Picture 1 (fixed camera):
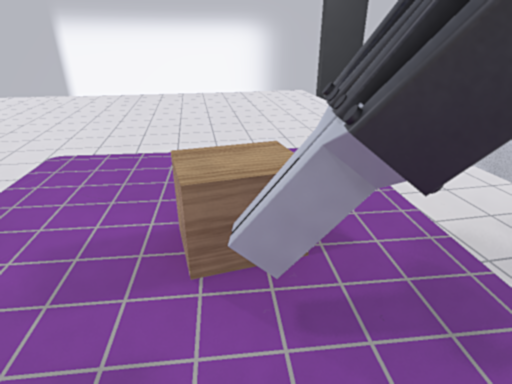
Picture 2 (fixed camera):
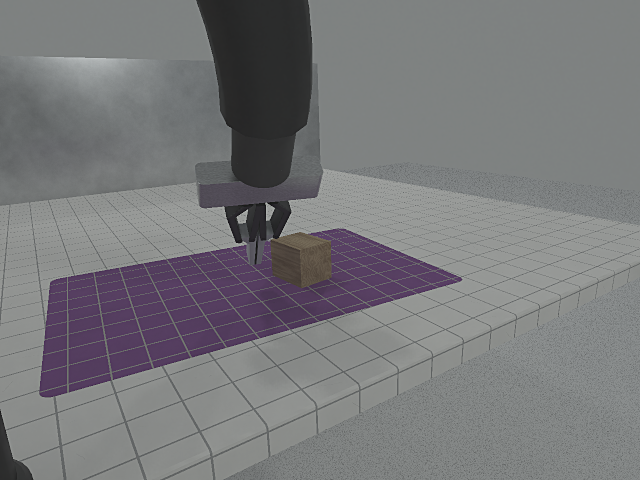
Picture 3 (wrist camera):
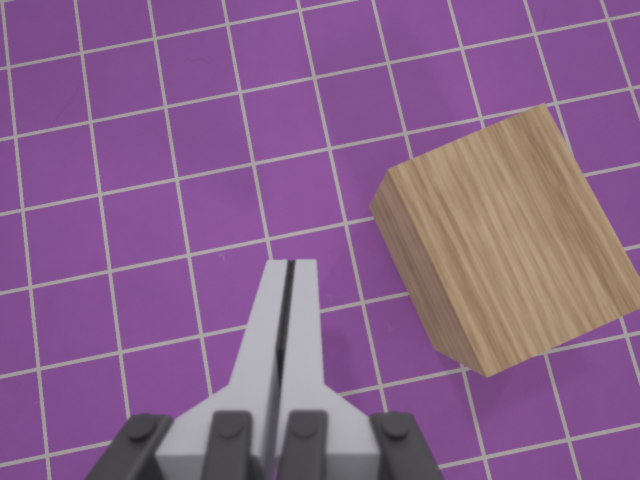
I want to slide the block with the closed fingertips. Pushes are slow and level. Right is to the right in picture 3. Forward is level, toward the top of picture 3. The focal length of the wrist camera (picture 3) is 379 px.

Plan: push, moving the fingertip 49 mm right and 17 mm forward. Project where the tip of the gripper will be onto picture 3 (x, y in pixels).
(451, 231)

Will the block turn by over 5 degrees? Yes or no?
Yes
